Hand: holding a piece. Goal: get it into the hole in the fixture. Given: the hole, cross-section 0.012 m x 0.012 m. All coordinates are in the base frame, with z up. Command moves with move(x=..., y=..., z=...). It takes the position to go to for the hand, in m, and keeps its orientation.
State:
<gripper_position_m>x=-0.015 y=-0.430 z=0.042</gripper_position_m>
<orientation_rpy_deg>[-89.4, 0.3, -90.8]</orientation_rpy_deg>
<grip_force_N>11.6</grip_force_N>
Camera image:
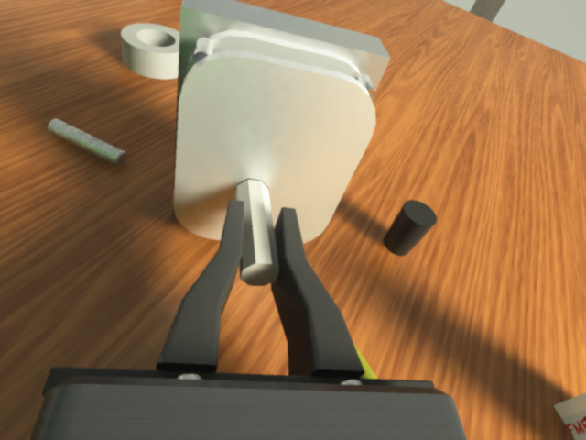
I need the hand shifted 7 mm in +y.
move(x=-0.015, y=-0.423, z=0.042)
